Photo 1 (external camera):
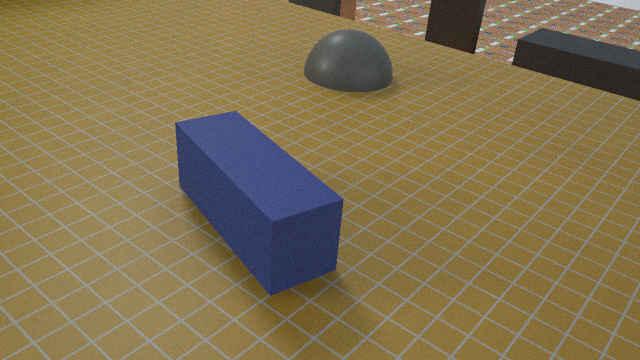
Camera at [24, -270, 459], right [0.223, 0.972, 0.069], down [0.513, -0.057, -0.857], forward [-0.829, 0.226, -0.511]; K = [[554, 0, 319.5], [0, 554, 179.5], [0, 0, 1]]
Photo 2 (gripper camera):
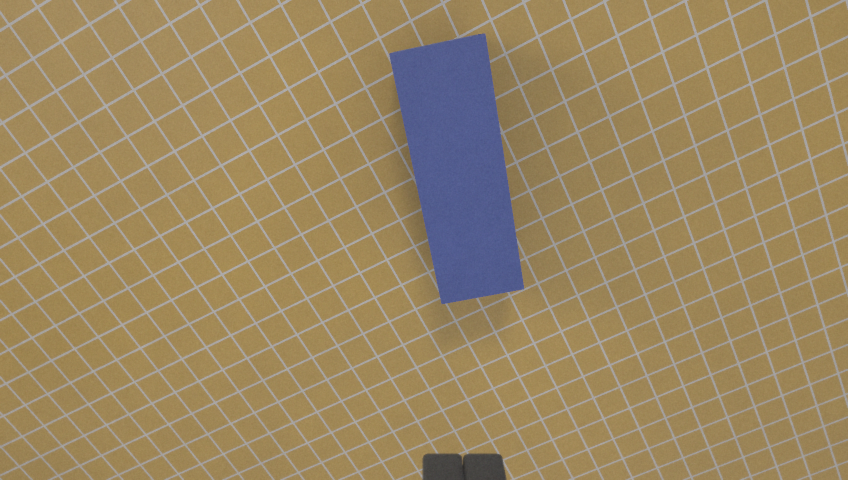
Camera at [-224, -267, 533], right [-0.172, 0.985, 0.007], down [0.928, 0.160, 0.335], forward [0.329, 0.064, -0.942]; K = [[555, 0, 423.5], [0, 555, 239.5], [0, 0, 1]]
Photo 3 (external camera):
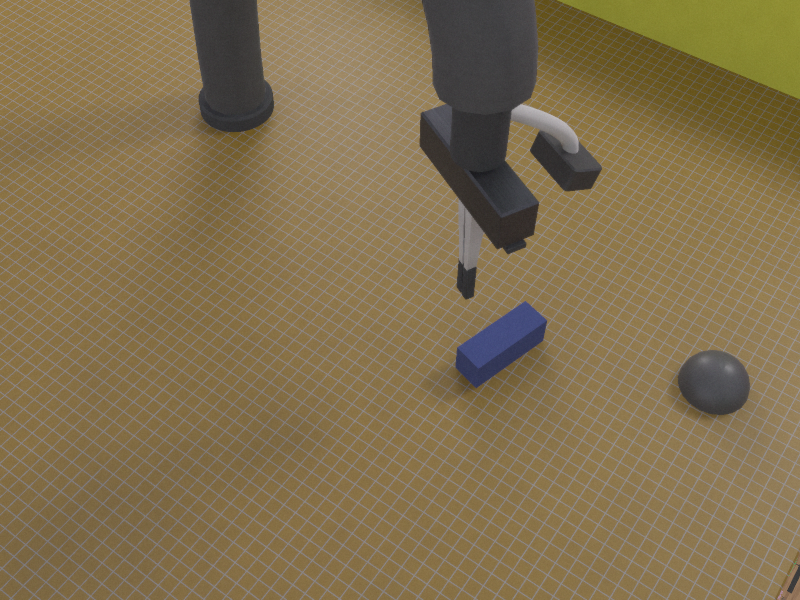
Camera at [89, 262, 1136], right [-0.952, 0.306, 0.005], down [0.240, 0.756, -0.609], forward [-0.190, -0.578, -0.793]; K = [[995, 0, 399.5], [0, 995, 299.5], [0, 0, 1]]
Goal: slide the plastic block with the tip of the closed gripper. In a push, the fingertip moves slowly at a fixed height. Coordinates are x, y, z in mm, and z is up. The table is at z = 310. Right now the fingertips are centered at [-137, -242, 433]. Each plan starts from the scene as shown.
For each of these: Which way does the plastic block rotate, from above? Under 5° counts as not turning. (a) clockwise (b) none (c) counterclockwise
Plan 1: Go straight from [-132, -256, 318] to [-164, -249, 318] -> c
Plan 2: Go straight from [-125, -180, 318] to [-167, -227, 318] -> a
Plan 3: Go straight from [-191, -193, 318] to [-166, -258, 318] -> a
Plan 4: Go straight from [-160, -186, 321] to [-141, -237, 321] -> a
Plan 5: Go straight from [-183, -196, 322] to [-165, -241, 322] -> a
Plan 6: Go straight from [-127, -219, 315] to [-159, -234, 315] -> b
